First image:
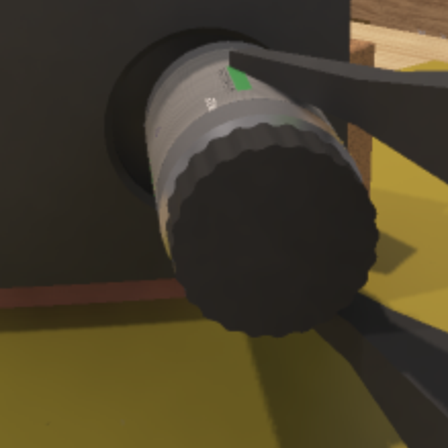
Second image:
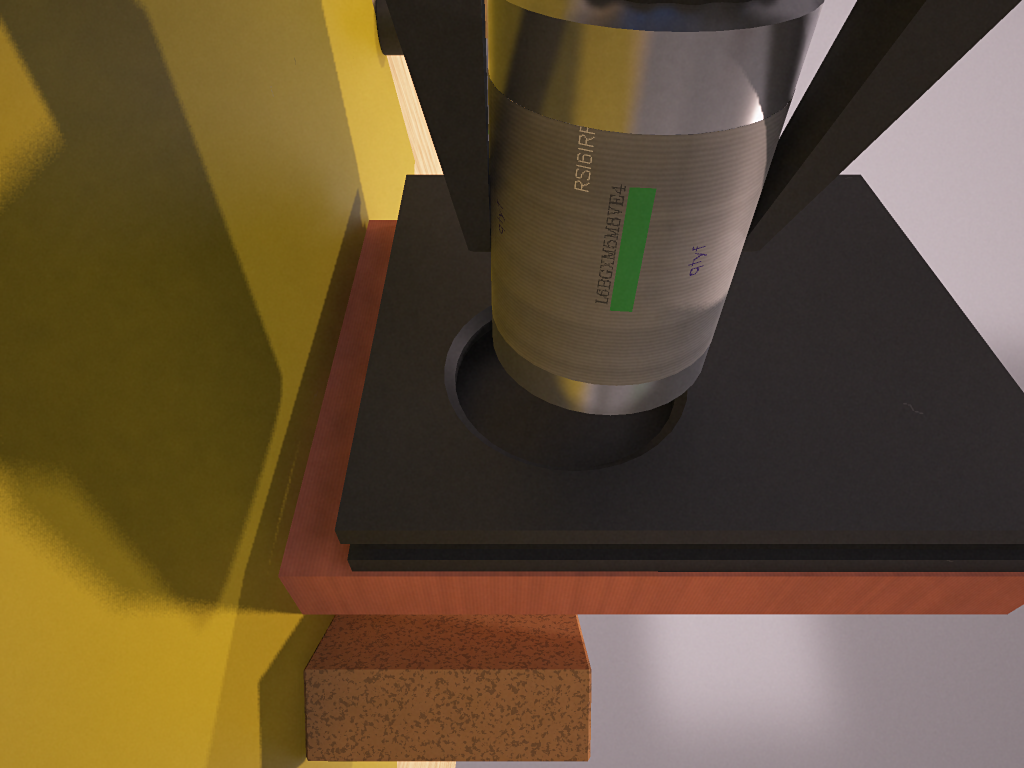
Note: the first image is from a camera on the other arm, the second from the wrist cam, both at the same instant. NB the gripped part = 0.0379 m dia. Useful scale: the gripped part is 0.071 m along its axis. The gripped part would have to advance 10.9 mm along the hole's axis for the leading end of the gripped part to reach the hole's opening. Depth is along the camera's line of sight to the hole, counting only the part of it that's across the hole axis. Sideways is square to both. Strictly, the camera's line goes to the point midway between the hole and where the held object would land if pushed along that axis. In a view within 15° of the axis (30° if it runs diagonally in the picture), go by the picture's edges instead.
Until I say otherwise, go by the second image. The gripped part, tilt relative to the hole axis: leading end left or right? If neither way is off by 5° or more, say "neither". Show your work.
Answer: Leading end at [596, 342]
50 mm back along its center line: [640, 46]
If it were straight, that would be at [643, 52]
The difference has a component of 3.0 px left
At about 8.27 px/mm, that's 3.0 / 8.27 = 0.4 mm
Its rear end leans asin(0.4 / 50) = 0° that way
Answer: neither
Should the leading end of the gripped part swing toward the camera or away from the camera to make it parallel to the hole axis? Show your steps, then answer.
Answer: Leading end at [596, 342]
50 mm back along its center line: [640, 46]
If it were straight, that would be at [643, 52]
The difference has a component of 5.7 px away from the camera
At about 3.12 px/mm, that's 5.7 / 3.12 = 1.8 mm
Its rear end leans asin(1.8 / 50) = 2° that way, so its leading end points toward the camera
Answer: Away
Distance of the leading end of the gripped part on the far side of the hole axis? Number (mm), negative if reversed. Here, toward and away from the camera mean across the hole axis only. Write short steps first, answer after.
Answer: The second image: leading end at [596, 342], hole at [565, 368]
The first image: leading end at [227, 120], hole at [204, 125]
Let g be the gap along the axis, d the offset away from the second image's camera, and s the offset to the right in the second image
s ≈ 5.2 mm
In the second image it looks 5.3 mm out along the axis: 0.68 g + 0.73 d - 0.02 s = 5.3
In the first image it looks 0.8 mm out along the axis: 0.33 g - 0.51 d - 0.79 s = 0.8
Solving: g = 10.8 mm, d = -2.6 mm
Answer: -2.6
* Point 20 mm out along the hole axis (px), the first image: [217, 153]
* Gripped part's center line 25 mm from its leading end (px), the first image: [241, 155]
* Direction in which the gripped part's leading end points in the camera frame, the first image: [-0.20, -0.24, 0.95]
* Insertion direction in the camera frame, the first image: [-0.24, -0.24, 0.94]
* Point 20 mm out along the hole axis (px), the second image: [573, 291]
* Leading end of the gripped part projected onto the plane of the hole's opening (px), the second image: [590, 382]
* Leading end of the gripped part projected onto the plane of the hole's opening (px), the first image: [220, 106]
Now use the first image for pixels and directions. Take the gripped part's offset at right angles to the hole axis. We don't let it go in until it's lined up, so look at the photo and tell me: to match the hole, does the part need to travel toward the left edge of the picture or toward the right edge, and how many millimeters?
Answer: Toward the left edge, 5.2 mm
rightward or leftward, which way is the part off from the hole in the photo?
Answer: rightward
